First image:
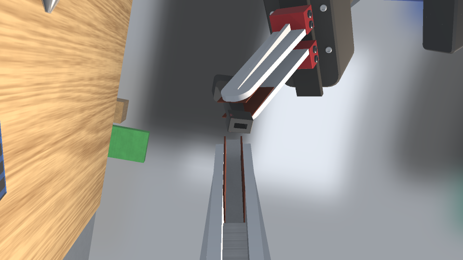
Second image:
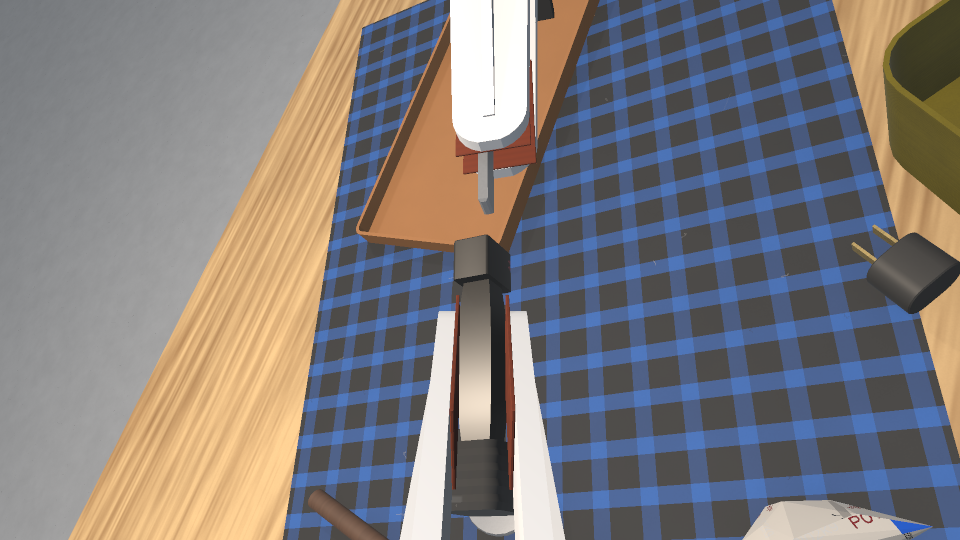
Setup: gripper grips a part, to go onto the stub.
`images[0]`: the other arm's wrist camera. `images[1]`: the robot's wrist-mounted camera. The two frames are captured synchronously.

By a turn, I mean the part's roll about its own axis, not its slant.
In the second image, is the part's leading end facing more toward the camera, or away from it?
Away

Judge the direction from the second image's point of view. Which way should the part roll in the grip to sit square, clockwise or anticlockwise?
Clockwise

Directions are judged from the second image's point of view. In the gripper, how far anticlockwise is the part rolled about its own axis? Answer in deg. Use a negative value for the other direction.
26
